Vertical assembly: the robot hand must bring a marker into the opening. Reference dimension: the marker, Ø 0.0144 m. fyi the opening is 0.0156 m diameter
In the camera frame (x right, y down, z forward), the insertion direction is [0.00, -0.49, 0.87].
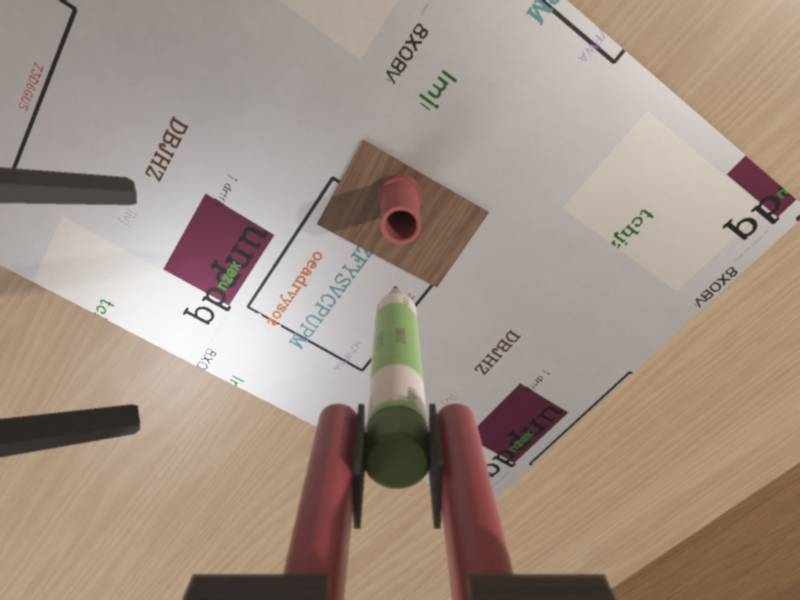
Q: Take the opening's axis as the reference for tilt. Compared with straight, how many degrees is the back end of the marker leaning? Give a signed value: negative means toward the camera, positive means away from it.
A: -10°
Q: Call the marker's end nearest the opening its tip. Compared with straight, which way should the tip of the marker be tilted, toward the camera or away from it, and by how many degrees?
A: Toward the camera, 10°
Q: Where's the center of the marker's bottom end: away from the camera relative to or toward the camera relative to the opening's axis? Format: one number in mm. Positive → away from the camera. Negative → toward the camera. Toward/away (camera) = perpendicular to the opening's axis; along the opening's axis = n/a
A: 1.1
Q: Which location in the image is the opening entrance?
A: [400, 225]
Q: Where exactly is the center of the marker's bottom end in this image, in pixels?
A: [395, 287]
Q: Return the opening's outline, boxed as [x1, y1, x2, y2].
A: [385, 210, 416, 240]
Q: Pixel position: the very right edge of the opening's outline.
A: [416, 225]
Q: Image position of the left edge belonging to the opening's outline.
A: [384, 226]
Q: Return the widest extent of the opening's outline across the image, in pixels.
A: 32 px
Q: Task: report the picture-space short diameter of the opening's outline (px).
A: 30 px
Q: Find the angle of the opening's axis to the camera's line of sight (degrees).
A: 22°
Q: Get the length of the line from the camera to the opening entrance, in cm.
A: 29.3 cm
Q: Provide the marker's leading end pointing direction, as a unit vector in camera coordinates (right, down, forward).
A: [0.00, -0.34, 0.94]
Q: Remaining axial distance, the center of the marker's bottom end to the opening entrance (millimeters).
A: 62.9 mm
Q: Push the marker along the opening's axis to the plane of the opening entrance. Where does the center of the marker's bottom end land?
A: [395, 228]
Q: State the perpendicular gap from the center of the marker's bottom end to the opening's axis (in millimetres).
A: 3.1 mm
